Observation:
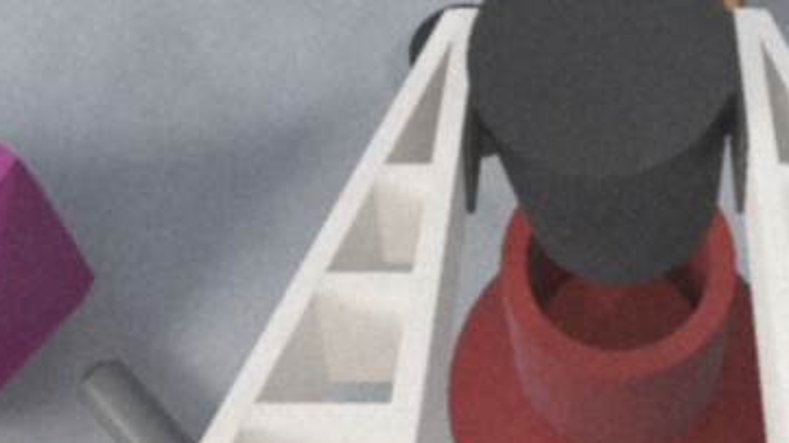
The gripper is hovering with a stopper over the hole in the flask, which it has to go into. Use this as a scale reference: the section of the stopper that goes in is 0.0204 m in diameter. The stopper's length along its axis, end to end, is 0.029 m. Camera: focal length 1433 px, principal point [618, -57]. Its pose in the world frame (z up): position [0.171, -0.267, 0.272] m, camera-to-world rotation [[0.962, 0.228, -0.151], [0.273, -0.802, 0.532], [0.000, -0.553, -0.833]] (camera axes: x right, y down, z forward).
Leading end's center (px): [620, 187]
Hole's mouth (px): [618, 258]
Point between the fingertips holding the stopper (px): [606, 44]
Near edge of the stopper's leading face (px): [620, 283]
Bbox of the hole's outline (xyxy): [525, 173, 710, 350]
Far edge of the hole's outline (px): [618, 173]
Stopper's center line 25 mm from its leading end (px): [603, 71]
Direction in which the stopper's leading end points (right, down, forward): [0.06, 0.52, 0.85]
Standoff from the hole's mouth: 25.2 mm
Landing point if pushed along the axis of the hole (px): [620, 280]

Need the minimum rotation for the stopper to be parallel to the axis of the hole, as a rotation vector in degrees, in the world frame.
[-3, 3, 0]

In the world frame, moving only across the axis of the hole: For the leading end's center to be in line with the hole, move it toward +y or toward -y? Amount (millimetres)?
+y, 2.3 mm

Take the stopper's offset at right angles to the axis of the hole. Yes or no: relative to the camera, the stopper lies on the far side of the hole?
No

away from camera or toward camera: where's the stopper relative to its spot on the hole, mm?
toward camera, 2.5 mm

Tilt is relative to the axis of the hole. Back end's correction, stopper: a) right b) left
a

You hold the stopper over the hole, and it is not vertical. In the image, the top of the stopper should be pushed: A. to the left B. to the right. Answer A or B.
B

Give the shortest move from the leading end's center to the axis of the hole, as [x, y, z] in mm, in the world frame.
[-0.9, 2.3, 0.0]

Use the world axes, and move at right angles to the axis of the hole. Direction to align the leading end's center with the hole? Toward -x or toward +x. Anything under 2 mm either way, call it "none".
none

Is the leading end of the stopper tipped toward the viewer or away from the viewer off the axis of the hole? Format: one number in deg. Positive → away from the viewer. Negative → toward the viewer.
2

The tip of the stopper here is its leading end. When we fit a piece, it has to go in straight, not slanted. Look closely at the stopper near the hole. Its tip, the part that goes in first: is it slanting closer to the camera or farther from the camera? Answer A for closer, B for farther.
B
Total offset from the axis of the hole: 2.5 mm
